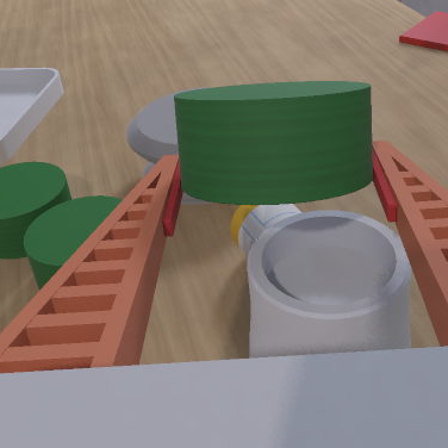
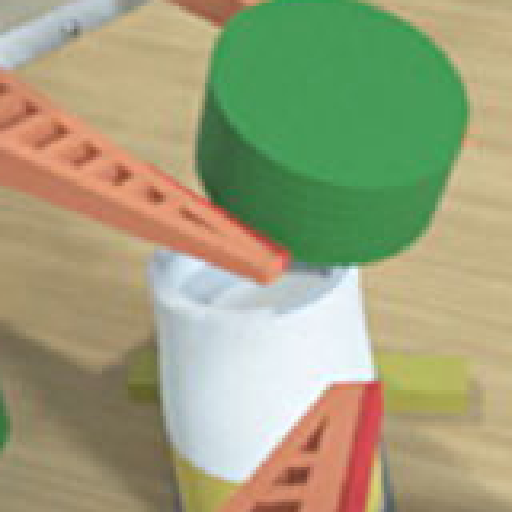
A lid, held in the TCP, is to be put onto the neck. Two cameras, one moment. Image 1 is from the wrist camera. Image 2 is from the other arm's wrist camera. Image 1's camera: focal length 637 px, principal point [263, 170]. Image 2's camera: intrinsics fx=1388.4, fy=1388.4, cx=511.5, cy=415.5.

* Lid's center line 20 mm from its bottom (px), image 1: [272, 103]
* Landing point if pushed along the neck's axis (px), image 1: [280, 237]
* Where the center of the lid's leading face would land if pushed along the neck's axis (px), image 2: [325, 246]
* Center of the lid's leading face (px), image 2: [319, 170]

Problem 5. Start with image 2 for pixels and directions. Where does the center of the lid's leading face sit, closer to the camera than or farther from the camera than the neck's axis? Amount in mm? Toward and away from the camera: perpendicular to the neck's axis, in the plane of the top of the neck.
Farther, 1.5 mm

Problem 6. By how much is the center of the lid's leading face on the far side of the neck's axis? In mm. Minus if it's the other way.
1.5
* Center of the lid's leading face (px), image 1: [276, 180]

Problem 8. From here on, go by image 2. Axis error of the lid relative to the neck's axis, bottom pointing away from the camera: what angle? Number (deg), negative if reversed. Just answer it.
16

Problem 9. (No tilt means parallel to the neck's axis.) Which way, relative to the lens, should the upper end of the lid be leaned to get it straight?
Away from the lens
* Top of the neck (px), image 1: [328, 256]

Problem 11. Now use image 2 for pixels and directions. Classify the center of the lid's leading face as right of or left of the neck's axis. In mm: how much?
Right, 15.1 mm

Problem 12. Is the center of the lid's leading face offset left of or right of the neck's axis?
Right
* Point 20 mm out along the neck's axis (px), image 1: [327, 193]
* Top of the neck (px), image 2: [252, 257]
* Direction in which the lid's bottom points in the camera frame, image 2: [-0.30, 0.53, 0.80]
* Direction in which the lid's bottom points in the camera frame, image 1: [0.06, 0.98, 0.20]

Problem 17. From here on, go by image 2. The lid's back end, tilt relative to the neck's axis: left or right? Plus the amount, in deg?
Right, 14°

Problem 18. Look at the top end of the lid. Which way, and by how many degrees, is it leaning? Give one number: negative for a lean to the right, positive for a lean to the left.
-14°
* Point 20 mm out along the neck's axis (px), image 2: [241, 175]

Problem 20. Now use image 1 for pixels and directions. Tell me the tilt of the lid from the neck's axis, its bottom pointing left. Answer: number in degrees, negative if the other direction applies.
0
